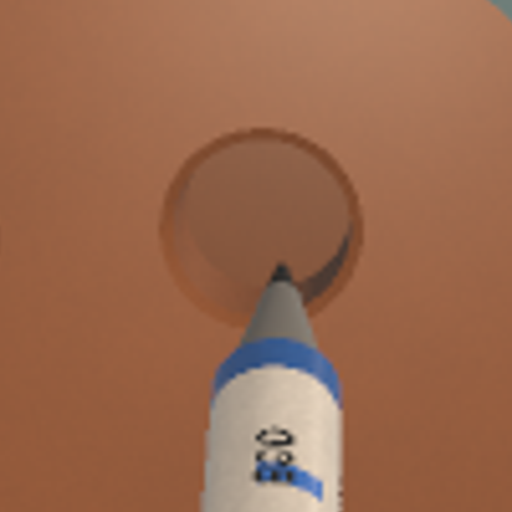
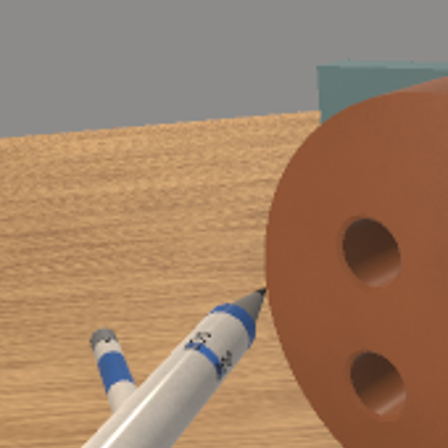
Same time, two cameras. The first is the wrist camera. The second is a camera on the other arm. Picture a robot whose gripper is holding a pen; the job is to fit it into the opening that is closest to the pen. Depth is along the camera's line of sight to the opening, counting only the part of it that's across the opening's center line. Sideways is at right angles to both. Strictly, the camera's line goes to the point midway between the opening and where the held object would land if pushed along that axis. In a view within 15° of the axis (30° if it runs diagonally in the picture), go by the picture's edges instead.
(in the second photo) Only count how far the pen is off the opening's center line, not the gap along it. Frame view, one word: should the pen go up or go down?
down
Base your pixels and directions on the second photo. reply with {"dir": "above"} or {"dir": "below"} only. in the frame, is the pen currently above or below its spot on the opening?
{"dir": "above"}
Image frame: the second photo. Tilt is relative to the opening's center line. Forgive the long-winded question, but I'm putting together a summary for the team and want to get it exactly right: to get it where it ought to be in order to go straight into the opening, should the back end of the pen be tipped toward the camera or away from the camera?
Away
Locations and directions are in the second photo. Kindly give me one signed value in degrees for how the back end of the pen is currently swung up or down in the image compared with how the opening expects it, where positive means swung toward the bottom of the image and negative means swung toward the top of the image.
+12°
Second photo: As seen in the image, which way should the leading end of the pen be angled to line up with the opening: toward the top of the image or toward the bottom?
bottom
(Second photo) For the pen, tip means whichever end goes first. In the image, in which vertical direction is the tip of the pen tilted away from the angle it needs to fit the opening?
Up
